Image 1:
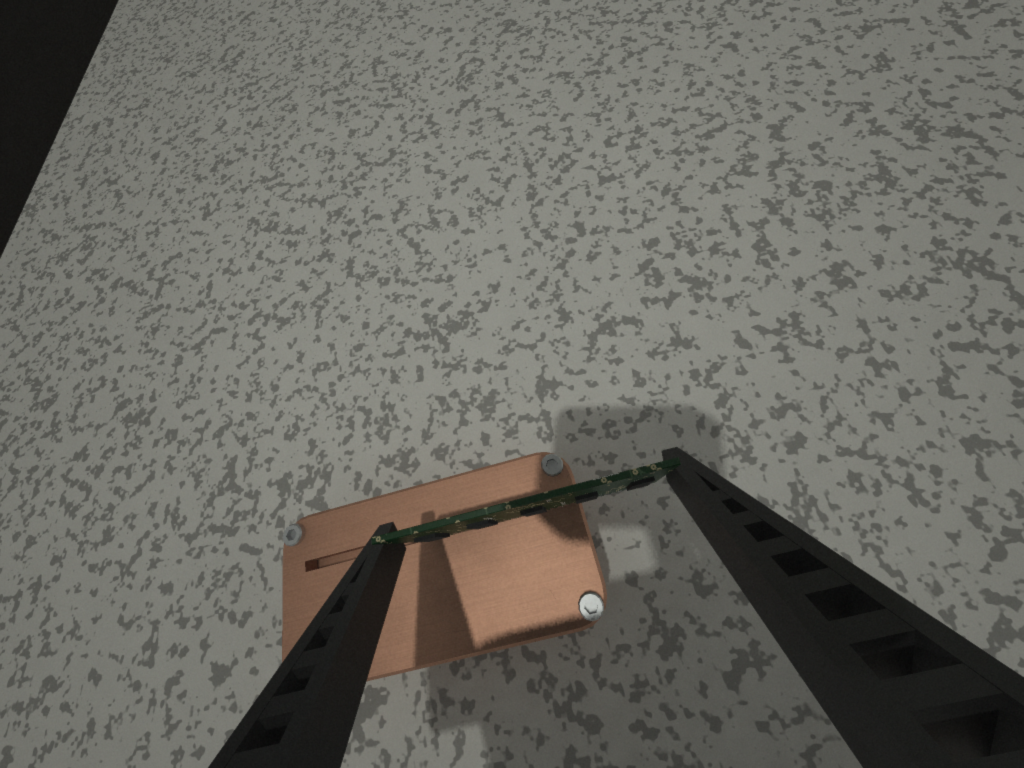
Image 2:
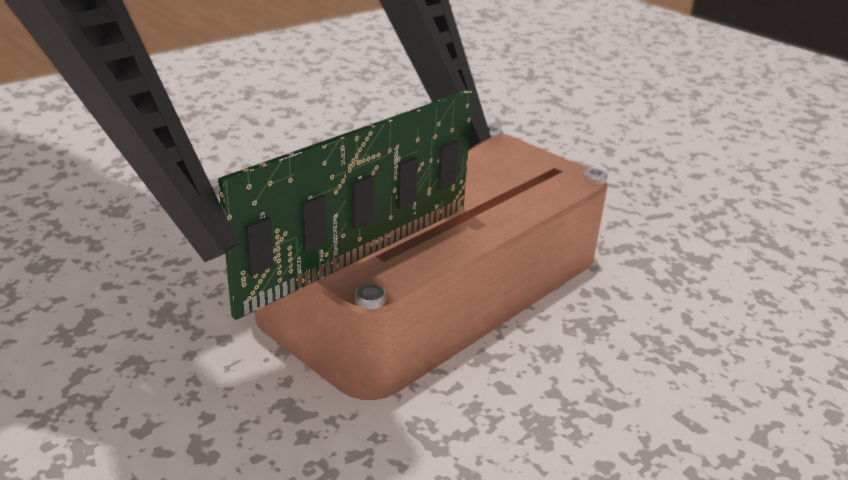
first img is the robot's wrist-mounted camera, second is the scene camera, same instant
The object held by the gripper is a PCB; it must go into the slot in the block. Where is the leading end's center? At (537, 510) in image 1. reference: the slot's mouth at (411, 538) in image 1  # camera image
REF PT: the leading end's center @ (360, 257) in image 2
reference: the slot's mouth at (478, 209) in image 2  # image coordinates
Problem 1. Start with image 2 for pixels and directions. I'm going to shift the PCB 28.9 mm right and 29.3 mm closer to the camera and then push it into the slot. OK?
Not yet. That move goes the wrong way. Move the PCB 28.9 mm right and 29.3 mm farther from the camera. Then slide it straight in.
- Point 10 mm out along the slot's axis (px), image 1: (396, 539)
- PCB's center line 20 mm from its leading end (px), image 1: (528, 505)
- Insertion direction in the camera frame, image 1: [0.17, 0.36, 0.92]
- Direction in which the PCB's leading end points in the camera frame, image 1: [0.17, 0.36, 0.92]
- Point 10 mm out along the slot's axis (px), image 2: (481, 176)
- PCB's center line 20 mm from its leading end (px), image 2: (361, 182)
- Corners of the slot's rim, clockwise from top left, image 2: (375, 256), (554, 167), (563, 171), (384, 262)
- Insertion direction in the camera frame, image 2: [-0.05, 0.85, 0.53]
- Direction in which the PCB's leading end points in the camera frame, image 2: [-0.05, 0.85, 0.53]
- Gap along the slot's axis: 2.0 mm
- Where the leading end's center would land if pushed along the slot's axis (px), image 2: (360, 264)
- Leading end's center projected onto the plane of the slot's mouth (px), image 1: (538, 510)
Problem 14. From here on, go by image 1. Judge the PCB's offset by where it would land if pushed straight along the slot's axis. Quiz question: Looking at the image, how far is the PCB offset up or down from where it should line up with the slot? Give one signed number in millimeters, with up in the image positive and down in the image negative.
+10.6 mm
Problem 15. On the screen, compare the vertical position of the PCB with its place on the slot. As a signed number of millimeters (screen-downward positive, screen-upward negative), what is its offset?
-10.6 mm
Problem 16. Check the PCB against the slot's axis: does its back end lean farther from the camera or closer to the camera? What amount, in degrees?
0.0 degrees
